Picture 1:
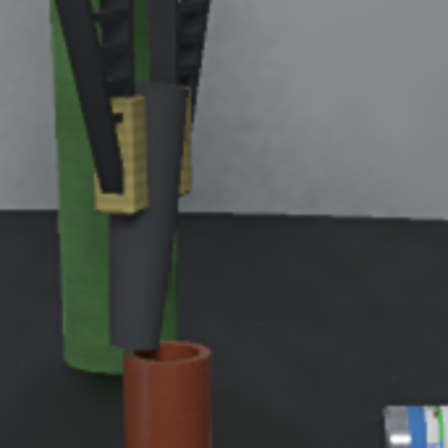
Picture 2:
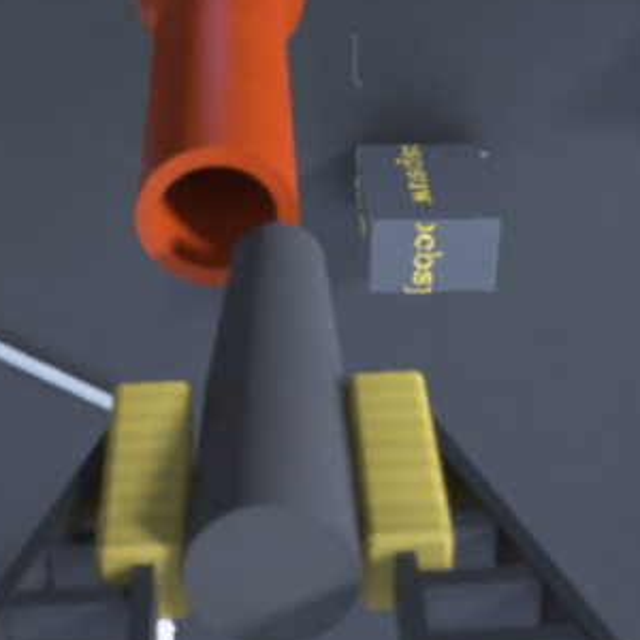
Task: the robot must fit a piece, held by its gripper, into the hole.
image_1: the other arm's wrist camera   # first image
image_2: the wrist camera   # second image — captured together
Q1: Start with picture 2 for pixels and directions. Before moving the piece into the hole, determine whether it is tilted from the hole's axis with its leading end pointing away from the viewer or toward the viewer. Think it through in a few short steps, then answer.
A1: If it were straight, the piece would be seen about 33° from end-on
It's seen about 28° from end-on
Its tail end leans 33 - 28 = 5° toward the viewer, so its leading end points away from the viewer
=> away
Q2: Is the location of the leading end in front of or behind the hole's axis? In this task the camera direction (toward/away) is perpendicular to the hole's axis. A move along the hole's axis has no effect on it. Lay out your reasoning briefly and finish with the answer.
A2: Picture 2: leading end at (277, 263), hole at (217, 218)
Picture 1: leading end at (133, 343), hole at (166, 352)
Let g be the gap along the axis, d the offset away from picture 2's camera, and s the offset to the right in picture 2
s ≈ 5.7 mm
In picture 2 it looks 4.2 mm out along the axis: 0.52 g + 0.85 d - 0.03 s = 4.2
In picture 1 it looks 1.7 mm out along the axis: 0.96 g + 0.11 d - 0.24 s = 1.7
Solving: g = 2.8 mm, d = 3.4 mm
=> behind
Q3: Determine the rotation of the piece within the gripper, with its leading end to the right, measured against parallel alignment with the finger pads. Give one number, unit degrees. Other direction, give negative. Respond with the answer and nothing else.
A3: 2
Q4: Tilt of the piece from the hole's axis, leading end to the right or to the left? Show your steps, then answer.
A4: Leading end at (277, 263)
30 mm back along its center line: (274, 447)
If it were straight, that would be at (288, 473)
The difference has a component of 14.2 px to the left
At about 12.8 px/mm, that's 14.2 / 12.8 = 1.1 mm
Its tail end leans asin(1.1 / 30) = 2° that way, so its leading end points to the right
=> right
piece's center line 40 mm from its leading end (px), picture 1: (150, 115)
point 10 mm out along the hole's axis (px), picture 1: (165, 297)
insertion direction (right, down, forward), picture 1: [0.04, 0.94, 0.35]
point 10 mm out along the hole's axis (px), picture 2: (216, 276)
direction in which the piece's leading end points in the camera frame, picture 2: [-0.02, -0.43, 0.90]
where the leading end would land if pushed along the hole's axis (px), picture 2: (276, 248)
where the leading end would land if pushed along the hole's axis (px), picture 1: (134, 358)
